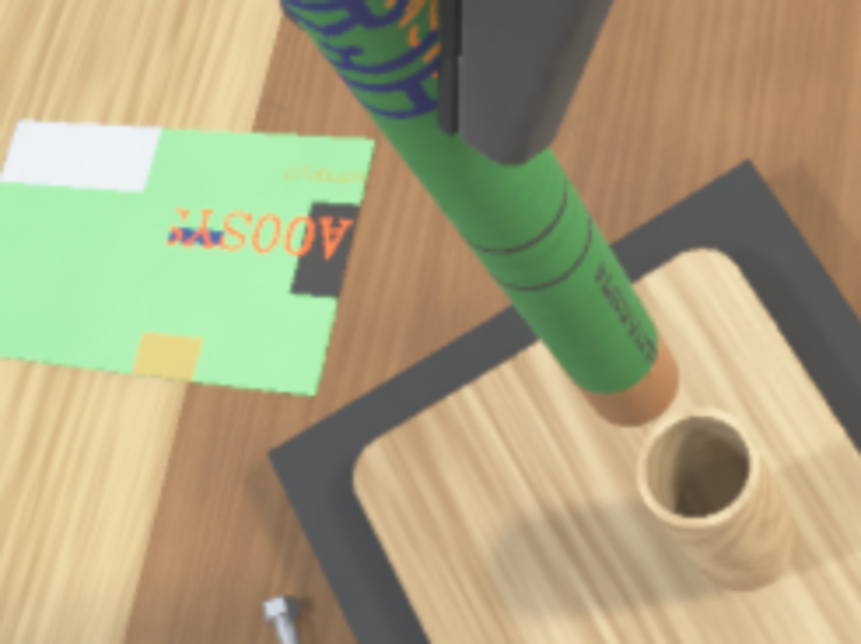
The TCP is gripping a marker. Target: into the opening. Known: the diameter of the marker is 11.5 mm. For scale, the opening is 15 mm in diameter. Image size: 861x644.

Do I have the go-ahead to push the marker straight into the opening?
Yes. It's lined up and straight, so guide it straight in.
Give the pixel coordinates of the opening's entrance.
[697, 466]
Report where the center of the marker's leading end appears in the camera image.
[634, 384]
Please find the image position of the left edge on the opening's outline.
[645, 472]
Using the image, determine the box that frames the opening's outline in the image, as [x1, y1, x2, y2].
[645, 416, 750, 518]
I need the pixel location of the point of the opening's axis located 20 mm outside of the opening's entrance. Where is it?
[669, 424]
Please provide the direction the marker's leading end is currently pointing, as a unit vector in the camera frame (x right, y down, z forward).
[0.32, 0.46, 0.83]
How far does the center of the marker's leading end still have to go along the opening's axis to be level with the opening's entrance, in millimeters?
38.4 mm
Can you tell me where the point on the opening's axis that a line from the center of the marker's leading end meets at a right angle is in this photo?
[639, 378]
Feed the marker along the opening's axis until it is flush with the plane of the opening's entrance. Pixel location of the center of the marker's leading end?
[693, 471]
